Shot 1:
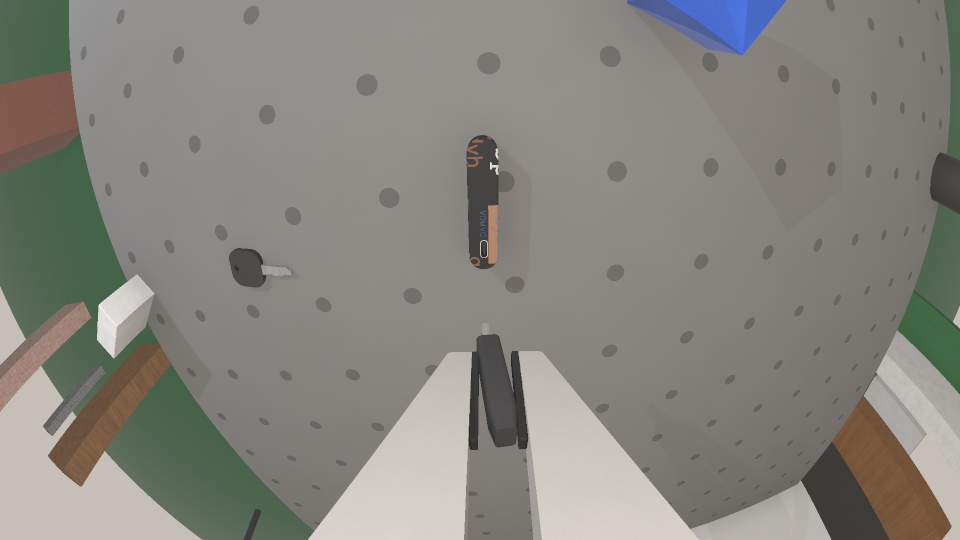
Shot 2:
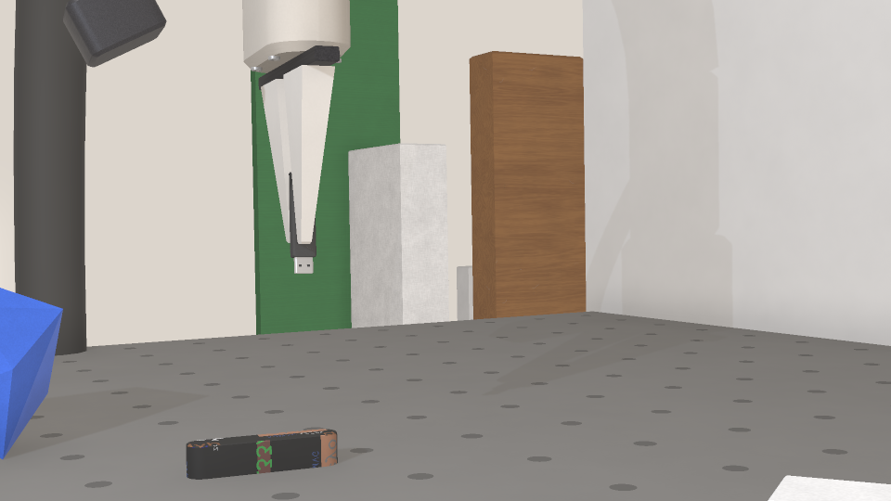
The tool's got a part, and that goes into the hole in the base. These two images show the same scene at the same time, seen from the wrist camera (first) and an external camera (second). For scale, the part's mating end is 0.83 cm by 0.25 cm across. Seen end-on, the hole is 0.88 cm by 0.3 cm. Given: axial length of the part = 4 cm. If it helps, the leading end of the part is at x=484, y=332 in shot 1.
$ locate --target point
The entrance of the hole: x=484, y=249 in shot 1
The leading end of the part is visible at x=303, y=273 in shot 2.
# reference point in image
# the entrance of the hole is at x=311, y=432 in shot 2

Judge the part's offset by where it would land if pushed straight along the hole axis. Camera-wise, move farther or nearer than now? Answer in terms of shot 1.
Farther
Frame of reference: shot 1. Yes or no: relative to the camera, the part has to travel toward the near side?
No
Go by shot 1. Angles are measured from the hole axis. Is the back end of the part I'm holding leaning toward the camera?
No.
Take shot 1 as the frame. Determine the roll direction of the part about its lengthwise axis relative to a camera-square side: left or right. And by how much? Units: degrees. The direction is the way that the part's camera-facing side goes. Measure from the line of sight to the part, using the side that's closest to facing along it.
right, 8.6°
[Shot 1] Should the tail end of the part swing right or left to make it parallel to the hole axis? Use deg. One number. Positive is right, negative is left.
-6.9
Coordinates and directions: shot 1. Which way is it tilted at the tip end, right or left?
left
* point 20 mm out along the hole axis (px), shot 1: x=484, y=267
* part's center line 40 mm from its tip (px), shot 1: x=505, y=436
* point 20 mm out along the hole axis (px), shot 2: x=310, y=386
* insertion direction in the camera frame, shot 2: [0.02, 1.00, 0.03]
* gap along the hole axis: 69 mm
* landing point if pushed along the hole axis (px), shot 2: x=307, y=433
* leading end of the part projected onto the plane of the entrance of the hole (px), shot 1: x=484, y=245
